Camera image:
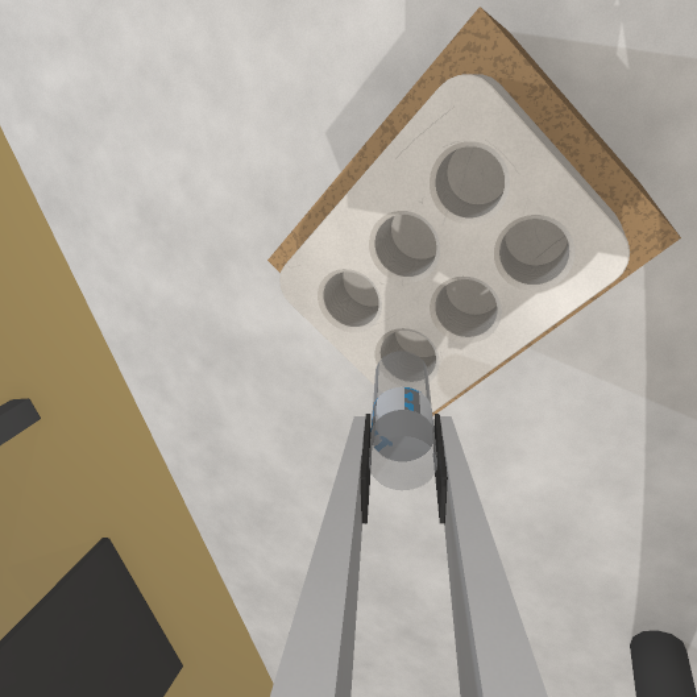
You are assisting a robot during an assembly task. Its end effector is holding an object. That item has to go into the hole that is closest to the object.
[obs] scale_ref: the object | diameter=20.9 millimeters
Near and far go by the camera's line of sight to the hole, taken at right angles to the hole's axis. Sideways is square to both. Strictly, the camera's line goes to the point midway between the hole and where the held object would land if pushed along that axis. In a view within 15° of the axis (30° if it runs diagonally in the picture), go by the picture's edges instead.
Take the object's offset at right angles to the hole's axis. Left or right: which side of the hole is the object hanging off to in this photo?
right

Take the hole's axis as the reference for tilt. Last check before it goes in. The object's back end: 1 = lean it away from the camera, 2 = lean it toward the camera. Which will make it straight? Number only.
1

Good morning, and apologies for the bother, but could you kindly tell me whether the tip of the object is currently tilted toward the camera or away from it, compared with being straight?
Away

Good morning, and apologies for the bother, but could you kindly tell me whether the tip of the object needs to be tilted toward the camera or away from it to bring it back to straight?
Toward

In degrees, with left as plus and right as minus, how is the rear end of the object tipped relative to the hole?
-14°

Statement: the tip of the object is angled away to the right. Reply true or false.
false

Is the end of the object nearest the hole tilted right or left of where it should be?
left
